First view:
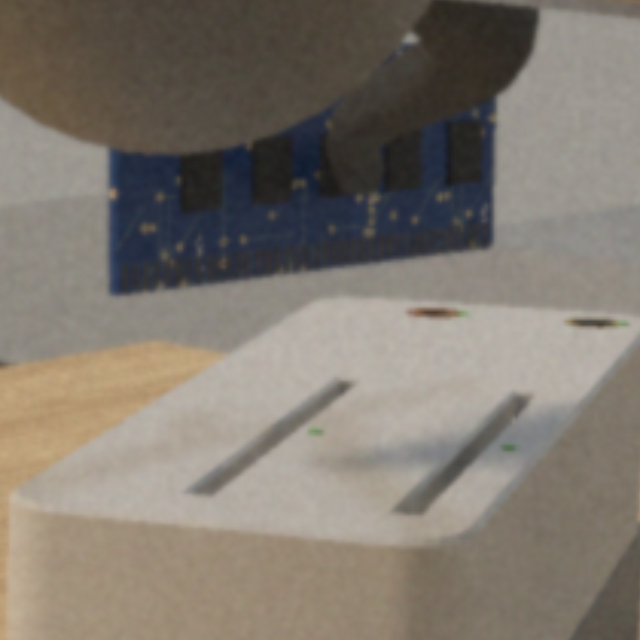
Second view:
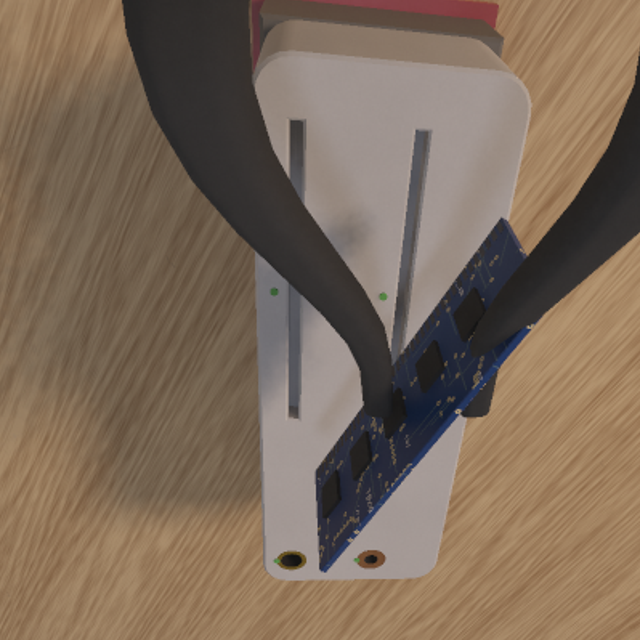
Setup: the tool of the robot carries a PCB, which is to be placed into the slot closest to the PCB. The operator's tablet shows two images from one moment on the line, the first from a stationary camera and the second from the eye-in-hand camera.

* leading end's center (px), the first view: (313, 270)
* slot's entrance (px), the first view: (281, 430)
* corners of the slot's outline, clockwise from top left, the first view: (188, 491), (339, 377), (358, 379), (210, 493)
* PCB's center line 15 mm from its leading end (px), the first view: (314, 161)
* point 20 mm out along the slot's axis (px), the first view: (286, 288)
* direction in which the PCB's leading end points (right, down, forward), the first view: [0.03, 0.98, 0.21]
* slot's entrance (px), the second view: (402, 297)
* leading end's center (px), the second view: (398, 361)
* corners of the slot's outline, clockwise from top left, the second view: (415, 133), (428, 134), (392, 419), (382, 419)
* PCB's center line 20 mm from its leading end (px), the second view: (411, 421)
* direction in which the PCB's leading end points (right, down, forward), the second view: [-0.13, -0.64, 0.75]
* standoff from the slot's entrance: 0.0219 m
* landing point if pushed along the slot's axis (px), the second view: (390, 311)
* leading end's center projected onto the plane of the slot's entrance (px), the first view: (306, 425)
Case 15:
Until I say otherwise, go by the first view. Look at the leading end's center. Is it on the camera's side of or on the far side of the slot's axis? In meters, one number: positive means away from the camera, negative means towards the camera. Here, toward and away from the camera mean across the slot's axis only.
+0.0035
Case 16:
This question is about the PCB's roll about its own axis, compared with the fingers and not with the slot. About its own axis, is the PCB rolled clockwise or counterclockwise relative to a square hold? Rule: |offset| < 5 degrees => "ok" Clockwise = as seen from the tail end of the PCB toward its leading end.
clockwise
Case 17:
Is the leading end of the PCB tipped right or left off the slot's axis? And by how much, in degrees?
2 degrees right
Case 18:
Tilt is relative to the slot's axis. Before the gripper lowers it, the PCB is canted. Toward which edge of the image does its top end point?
Left
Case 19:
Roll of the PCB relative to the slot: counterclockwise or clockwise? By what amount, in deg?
26 degrees clockwise
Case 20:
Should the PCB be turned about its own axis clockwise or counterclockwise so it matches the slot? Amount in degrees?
26 degrees counterclockwise
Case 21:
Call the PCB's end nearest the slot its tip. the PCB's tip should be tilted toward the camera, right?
no
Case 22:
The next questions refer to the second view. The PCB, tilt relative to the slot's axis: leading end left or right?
left
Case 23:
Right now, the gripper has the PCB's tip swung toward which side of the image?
Left
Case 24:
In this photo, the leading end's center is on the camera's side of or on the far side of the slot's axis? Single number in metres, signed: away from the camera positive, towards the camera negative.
+0.0034
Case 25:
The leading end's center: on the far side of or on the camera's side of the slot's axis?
far side
